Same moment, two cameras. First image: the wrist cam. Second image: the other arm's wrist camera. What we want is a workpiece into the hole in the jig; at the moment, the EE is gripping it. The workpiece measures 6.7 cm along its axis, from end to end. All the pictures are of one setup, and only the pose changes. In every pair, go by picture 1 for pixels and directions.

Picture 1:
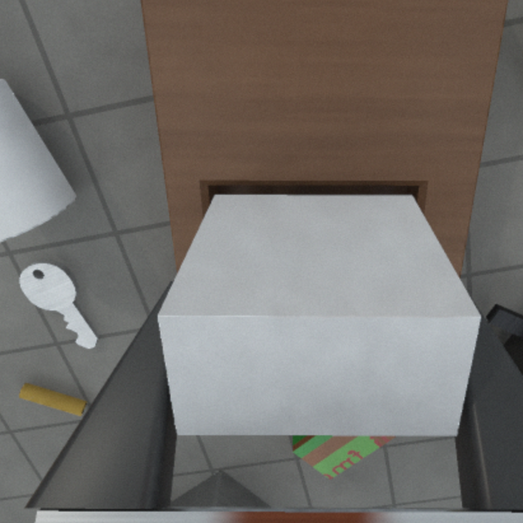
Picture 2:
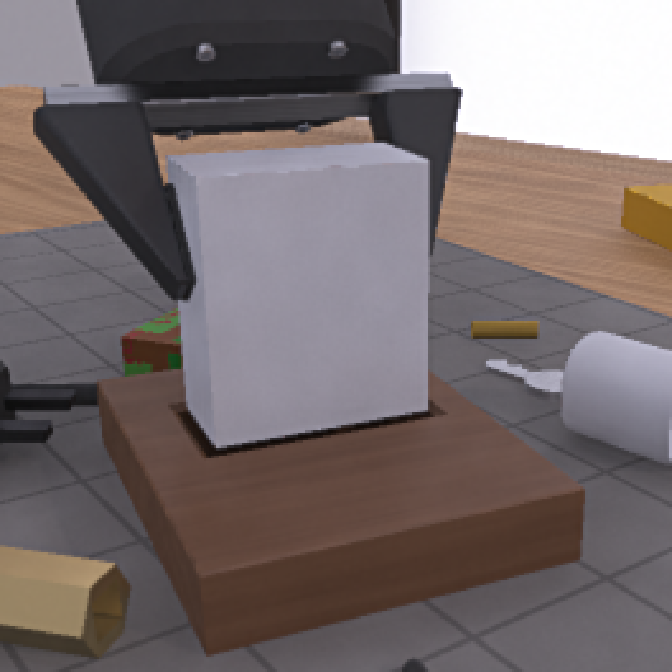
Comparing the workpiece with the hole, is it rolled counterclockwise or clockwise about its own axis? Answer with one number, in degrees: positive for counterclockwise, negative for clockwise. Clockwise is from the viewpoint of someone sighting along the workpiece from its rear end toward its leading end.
0
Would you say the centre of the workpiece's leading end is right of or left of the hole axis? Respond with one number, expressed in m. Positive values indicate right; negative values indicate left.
0.0000
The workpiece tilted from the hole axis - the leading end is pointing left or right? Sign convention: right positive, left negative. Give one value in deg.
0
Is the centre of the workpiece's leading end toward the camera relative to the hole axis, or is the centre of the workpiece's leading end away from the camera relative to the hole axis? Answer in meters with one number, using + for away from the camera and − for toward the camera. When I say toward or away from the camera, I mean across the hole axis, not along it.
0.0000
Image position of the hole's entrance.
(313, 240)
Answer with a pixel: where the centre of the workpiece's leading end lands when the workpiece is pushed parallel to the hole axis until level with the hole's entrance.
(313, 240)

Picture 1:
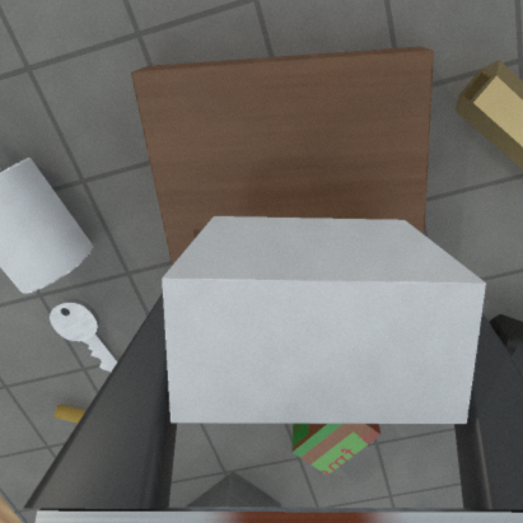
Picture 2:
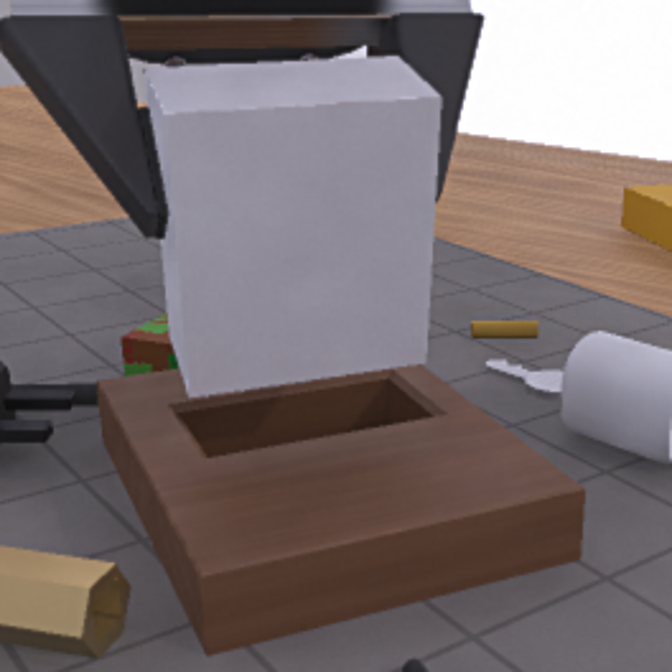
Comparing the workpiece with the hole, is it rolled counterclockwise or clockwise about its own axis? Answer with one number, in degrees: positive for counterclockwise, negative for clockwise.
-5
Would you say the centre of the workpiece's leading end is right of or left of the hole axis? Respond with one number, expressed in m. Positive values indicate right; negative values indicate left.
0.0055
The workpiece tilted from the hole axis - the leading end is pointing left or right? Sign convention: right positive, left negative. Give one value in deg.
-2
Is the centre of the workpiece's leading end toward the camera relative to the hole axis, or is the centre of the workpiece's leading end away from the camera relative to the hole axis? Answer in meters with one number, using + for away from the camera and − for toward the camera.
-0.0143
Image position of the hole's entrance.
(292, 272)
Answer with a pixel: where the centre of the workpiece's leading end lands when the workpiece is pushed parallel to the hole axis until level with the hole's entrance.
(308, 236)

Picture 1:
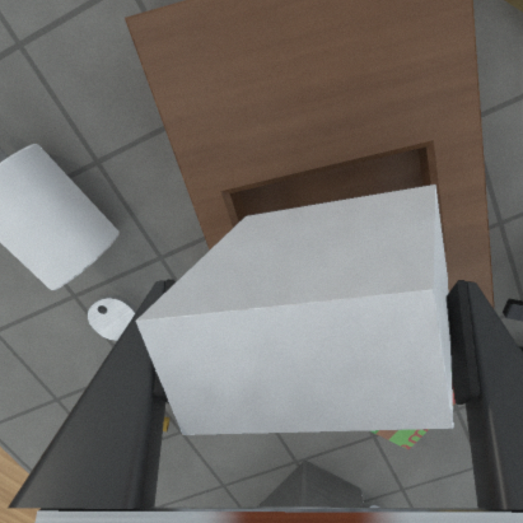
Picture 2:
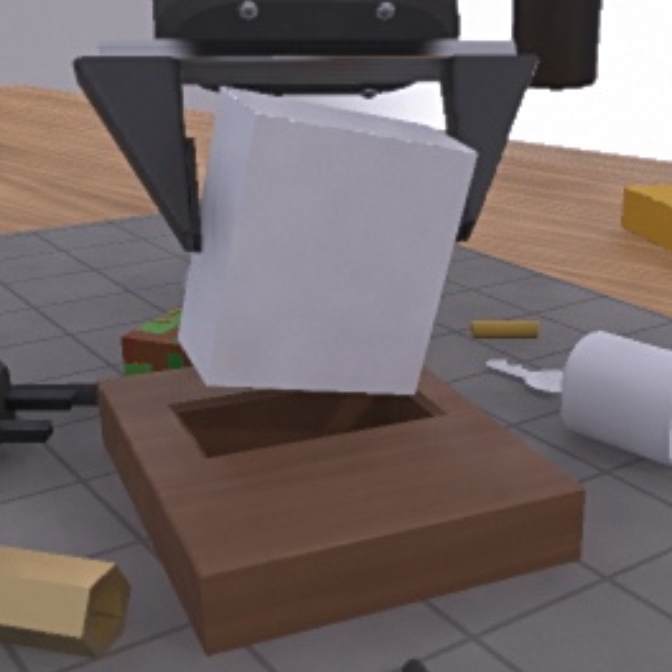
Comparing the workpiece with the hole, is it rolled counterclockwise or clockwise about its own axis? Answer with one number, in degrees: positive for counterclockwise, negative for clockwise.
0
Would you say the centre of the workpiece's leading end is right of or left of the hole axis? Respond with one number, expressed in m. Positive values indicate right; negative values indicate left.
0.0012
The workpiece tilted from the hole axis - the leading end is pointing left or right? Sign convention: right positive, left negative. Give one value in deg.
13
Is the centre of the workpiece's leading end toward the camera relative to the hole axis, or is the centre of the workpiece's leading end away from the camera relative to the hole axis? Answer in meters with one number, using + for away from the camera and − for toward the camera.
0.0039
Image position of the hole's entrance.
(337, 222)
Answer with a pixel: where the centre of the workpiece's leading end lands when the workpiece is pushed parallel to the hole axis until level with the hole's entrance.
(342, 232)

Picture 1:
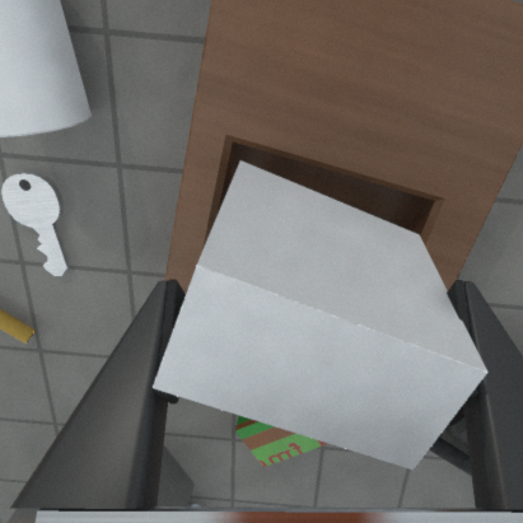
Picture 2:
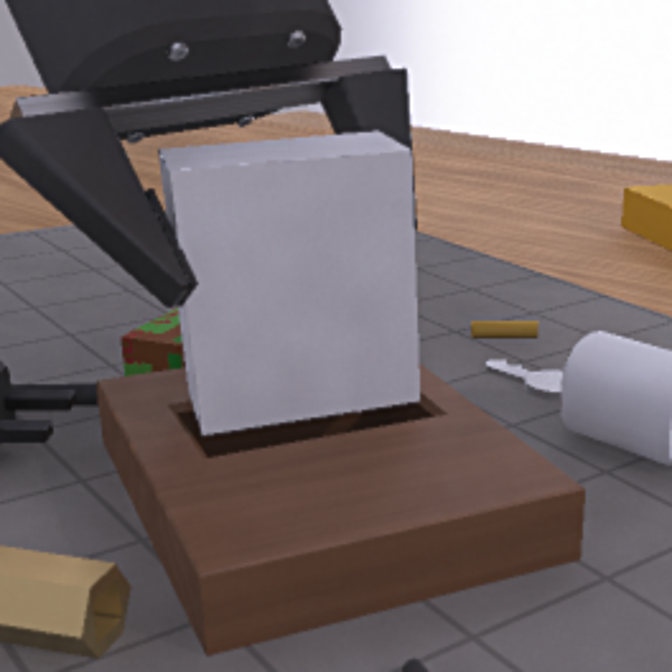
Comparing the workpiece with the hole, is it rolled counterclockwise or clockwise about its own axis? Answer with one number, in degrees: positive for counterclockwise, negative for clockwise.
-7
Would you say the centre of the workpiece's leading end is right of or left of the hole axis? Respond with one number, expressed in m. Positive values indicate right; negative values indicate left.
-0.0016
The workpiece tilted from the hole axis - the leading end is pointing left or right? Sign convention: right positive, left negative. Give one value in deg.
-2
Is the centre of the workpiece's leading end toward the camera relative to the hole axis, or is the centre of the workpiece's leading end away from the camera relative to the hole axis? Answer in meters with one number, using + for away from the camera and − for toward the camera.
0.0043
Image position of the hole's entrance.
(319, 225)
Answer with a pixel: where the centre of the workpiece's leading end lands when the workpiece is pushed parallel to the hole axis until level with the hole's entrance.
(313, 238)

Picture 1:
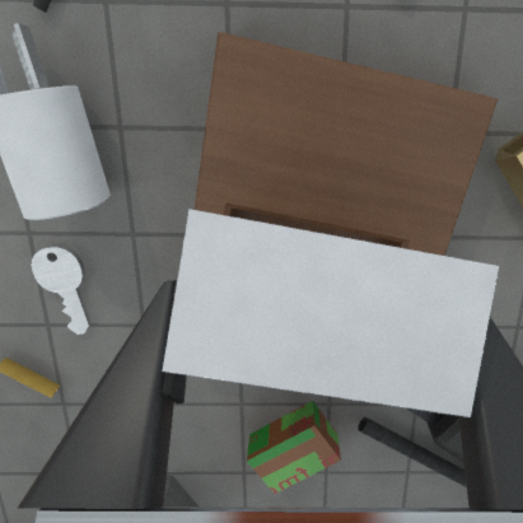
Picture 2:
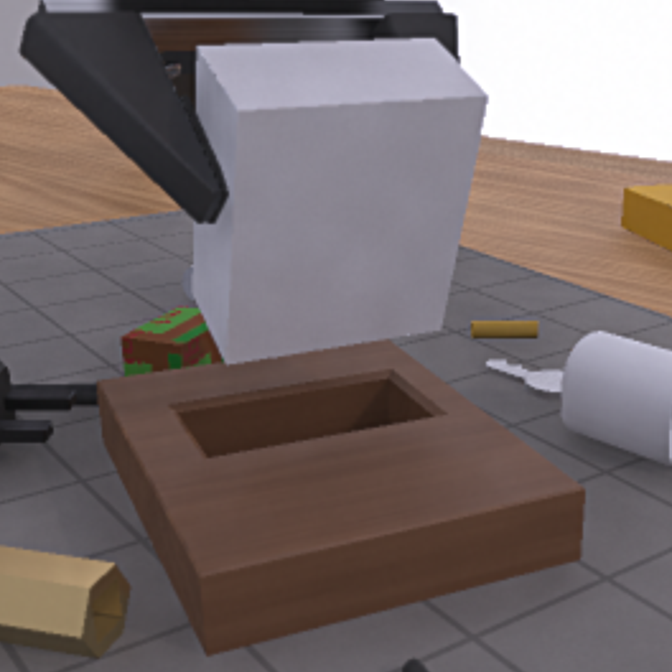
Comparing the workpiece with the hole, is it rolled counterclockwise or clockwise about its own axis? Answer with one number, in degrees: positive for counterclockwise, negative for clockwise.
1
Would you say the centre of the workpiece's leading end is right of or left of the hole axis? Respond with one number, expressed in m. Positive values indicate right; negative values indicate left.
-0.0028
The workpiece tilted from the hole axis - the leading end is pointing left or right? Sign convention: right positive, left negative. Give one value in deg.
-6
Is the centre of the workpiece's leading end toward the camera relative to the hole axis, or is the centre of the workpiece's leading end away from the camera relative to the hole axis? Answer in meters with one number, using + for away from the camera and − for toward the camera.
-0.0025
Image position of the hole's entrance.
(307, 270)
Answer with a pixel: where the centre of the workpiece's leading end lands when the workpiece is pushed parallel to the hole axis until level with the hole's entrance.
(299, 264)

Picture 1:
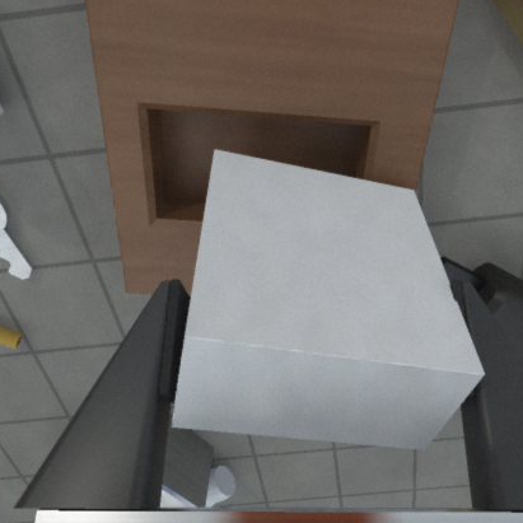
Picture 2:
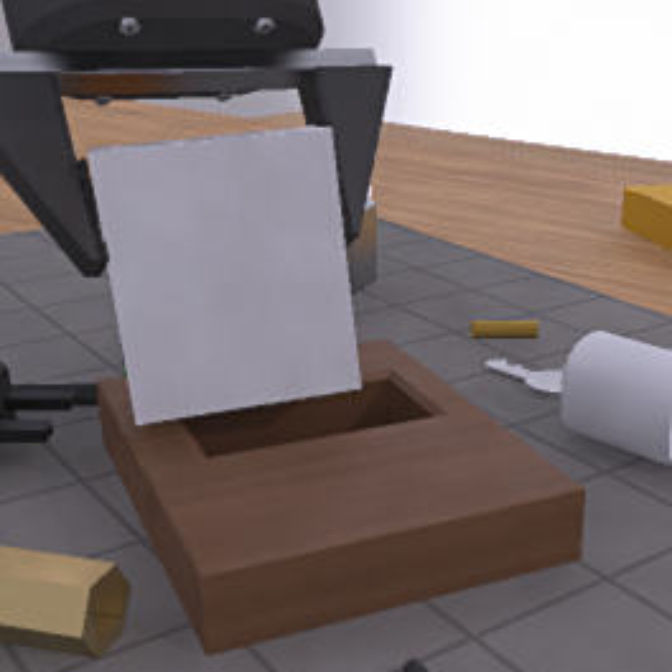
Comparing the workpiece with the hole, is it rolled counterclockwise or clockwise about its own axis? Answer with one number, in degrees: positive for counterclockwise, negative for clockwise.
-9
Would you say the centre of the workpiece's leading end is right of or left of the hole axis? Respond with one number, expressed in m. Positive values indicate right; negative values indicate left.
0.0141
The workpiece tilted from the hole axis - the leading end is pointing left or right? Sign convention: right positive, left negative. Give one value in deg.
-2
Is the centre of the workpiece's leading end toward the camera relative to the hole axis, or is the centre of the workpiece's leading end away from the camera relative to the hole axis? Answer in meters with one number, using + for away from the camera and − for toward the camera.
0.0088
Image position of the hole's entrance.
(258, 177)
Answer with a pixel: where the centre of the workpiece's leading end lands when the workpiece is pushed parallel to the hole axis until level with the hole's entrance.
(304, 206)
